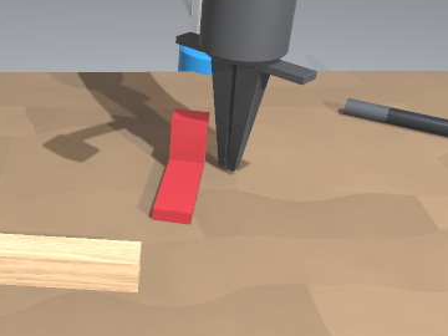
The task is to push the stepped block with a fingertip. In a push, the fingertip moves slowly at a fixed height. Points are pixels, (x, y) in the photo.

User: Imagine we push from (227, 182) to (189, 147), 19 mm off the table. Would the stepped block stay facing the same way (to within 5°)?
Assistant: No.
